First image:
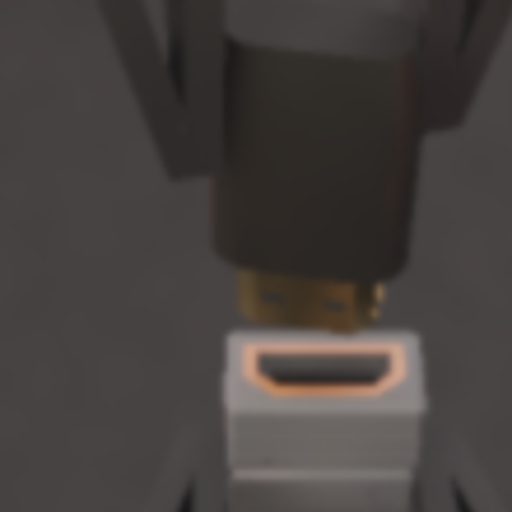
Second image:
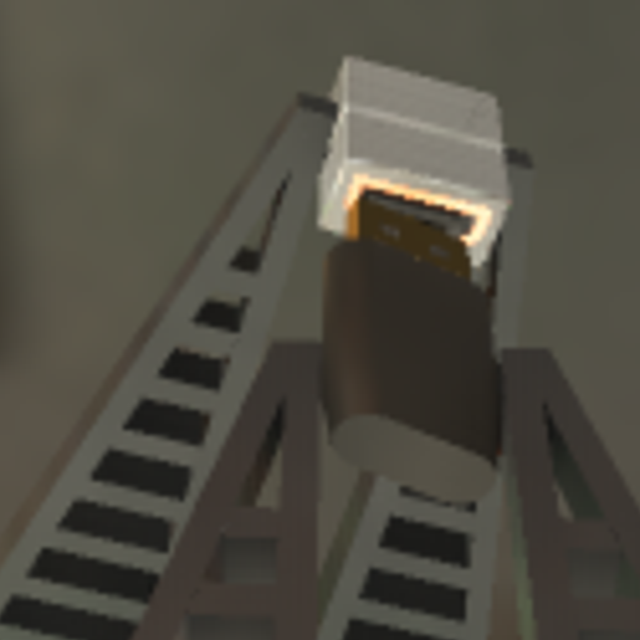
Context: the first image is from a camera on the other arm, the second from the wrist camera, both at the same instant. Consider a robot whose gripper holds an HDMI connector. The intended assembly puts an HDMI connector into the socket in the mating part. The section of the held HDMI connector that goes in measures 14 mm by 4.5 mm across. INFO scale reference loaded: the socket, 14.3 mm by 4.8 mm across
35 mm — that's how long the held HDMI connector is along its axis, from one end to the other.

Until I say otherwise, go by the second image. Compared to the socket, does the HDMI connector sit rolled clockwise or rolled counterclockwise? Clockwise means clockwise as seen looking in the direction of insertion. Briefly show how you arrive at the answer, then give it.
Across its tip, its midline runs from [348, 207] to [458, 255]
Matched to the socket, that would run from [344, 216] to [463, 247]
So it's rolled about 11° clockwise
So: Clockwise
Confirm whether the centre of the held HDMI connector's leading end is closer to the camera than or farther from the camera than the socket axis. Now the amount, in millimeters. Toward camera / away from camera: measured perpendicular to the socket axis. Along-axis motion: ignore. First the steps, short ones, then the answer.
The second image: tip at [403, 232], socket at [414, 215]
The first image: tip at [305, 315], socket at [324, 368]
Let g be the gap along the axis, d the offset away from the second image's camera, and s the offset to the right in the second image
s ≈ -1.3 mm
In the second image it looks 1.8 mm out along the axis: 0.6 g + 0.8 d = 1.8
In the first image it looks 5.2 mm out along the axis: 0.66 g - 0.67 d + 0.34 s = 5.2
Solving: g = 6.2 mm, d = -2.4 mm
So: Closer, 2.4 mm
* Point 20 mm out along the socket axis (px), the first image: [333, 228]
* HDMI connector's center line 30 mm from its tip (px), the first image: [317, 78]
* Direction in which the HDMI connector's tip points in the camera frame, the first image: [0.00, 0.70, 0.71]
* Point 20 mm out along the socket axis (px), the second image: [421, 329]
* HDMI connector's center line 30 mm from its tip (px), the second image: [412, 420]
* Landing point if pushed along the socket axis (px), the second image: [402, 199]
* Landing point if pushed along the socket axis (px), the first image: [303, 356]
